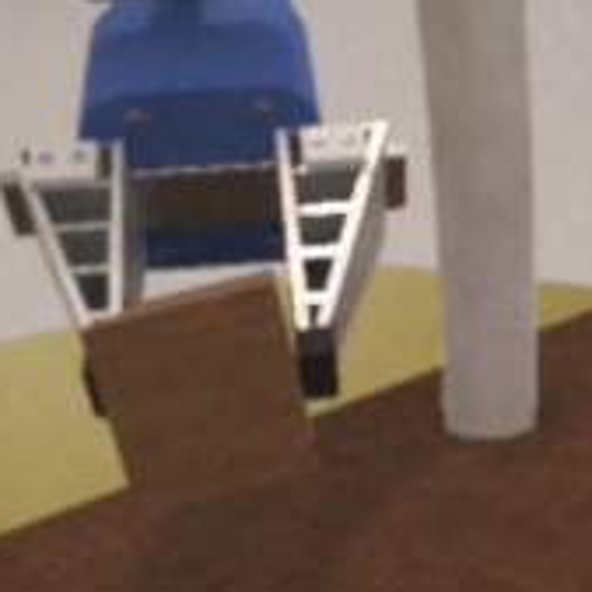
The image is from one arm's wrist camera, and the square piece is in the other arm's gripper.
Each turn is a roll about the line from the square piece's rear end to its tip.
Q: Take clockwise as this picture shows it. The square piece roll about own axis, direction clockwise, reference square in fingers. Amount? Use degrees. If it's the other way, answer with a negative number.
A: -9
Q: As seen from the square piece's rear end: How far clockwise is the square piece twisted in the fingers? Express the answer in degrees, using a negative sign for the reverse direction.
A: 9
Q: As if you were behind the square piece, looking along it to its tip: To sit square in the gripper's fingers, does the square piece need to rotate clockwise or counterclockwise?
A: Counterclockwise
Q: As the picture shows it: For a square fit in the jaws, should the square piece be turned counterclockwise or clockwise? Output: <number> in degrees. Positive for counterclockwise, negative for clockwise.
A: -9
